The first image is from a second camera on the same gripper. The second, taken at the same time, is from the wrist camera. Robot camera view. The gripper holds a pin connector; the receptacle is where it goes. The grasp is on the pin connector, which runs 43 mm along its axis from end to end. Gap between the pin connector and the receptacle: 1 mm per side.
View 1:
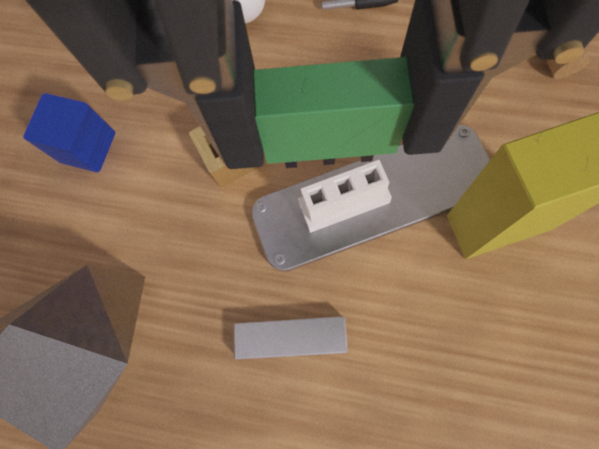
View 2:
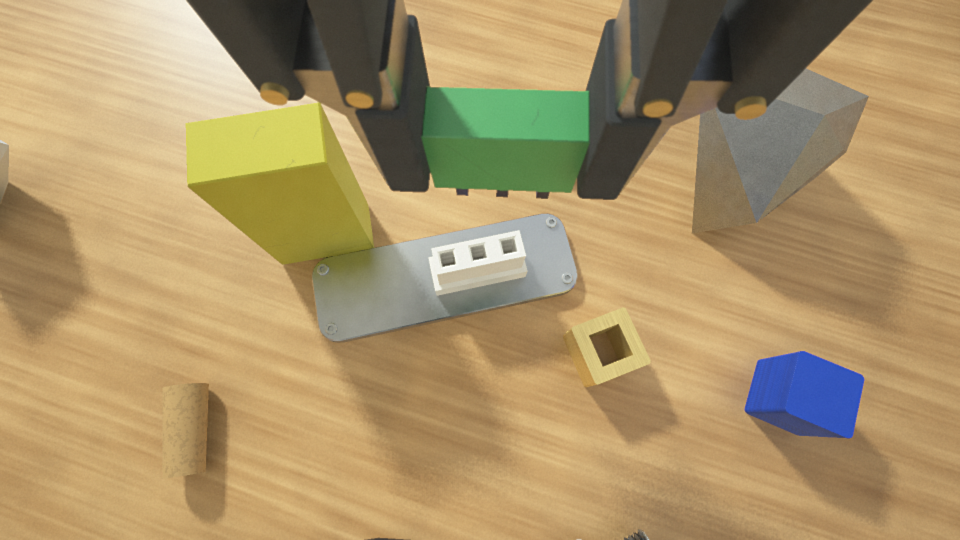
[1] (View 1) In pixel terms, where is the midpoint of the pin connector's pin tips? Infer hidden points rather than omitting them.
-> [328, 159]
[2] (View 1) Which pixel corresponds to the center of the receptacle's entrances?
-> [344, 185]
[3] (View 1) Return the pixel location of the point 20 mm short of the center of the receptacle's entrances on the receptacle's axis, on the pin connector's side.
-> [345, 167]
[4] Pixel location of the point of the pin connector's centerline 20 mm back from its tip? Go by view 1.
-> [329, 130]
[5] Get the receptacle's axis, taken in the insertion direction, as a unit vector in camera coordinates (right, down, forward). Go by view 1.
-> [0.08, 0.25, 0.96]
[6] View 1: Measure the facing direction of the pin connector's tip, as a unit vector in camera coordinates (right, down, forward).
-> [0.04, 0.28, 0.96]
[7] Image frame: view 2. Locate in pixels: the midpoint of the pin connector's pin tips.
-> [502, 191]
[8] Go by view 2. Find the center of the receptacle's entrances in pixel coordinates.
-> [478, 252]
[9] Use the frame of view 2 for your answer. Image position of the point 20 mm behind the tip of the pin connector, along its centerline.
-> [503, 160]
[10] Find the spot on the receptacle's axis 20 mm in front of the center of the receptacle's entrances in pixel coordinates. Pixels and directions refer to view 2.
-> [479, 233]
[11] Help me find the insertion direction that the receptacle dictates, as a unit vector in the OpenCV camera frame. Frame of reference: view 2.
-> [-0.01, 0.29, 0.96]
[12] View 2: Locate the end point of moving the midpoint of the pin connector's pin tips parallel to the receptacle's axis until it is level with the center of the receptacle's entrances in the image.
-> [495, 239]
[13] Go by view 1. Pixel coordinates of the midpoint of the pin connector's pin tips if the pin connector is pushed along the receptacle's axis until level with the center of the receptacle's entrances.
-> [330, 200]
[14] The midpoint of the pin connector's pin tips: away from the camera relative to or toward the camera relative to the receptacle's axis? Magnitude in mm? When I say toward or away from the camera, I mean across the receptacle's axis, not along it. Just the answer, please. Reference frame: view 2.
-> 6.0 mm away
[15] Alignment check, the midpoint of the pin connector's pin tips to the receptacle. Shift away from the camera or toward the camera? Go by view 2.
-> Toward
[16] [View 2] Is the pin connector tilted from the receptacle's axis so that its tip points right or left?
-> Right
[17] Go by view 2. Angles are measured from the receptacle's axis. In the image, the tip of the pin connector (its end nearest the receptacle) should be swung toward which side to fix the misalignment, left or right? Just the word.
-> left
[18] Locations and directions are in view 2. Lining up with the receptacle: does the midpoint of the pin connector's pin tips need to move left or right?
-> Left
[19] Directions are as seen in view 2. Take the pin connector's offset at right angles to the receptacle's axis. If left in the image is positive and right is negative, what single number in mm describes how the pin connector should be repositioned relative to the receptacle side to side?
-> +5.8 mm
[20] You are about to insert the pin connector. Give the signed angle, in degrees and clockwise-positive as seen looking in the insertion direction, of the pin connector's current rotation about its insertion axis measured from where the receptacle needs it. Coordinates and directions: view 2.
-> +15.8°
